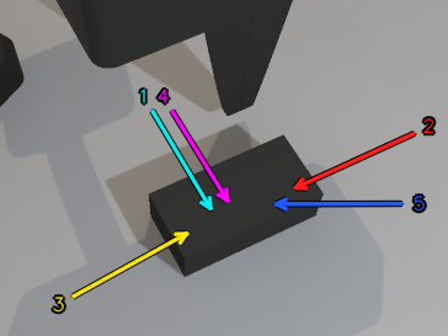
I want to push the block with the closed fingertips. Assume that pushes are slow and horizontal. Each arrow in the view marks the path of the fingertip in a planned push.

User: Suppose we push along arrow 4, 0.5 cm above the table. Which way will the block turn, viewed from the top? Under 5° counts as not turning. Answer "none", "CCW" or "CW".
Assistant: none
